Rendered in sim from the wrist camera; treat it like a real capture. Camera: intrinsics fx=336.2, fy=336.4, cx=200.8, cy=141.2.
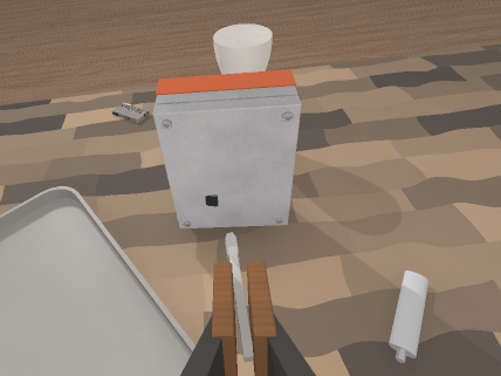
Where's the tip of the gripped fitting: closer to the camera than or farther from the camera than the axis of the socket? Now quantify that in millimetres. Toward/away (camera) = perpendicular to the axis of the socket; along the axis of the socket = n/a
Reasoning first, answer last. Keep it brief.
Tip at [229, 235], socket at [211, 200]
Gap along the axis ≈ 26.7 mm
Pushed straight in, it lands at [228, 192]
Its miss has a component of 8.3 px closer to the camera
Scale that way ≈ 1.2 px/mm
Offset = 8.3 / 1.2 = 6.9 mm
Final answer: closer, 6.9 mm
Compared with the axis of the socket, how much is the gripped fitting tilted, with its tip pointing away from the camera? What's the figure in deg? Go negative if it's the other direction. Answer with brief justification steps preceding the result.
Tip at [229, 235]
50 mm back along its center line: [248, 357]
If it were straight, that would be at [234, 353]
The difference has a component of 5.7 px farther from the camera
At about 0.95 px/mm, that's 5.7 / 0.95 = 6.0 mm
Its rear end leans asin(6.0 / 50) = 7° that way, so its tip points closer to the camera
Final answer: -7
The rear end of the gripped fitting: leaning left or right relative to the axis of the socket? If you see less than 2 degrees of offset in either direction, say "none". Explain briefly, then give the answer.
Tip at [229, 235]
50 mm back along its center line: [248, 357]
If it were straight, that would be at [234, 353]
The difference has a component of 14.4 px right
At about 2.72 px/mm, that's 14.4 / 2.72 = 5.3 mm
Its rear end leans asin(5.3 / 50) = 6° that way, so its tip points left
Final answer: right
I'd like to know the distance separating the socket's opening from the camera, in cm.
18.8 cm
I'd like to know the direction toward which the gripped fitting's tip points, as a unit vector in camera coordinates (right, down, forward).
[-0.08, -0.73, 0.68]
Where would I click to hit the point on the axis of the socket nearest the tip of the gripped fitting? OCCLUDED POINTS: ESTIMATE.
[211, 243]
